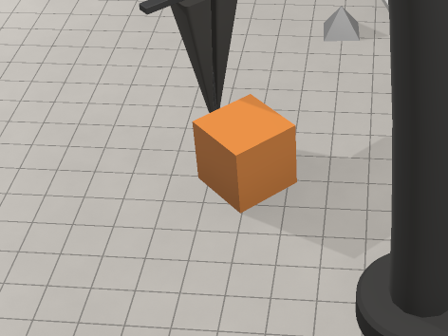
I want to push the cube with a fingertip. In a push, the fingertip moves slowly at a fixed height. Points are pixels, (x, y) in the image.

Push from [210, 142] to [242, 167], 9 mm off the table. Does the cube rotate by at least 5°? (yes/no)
no
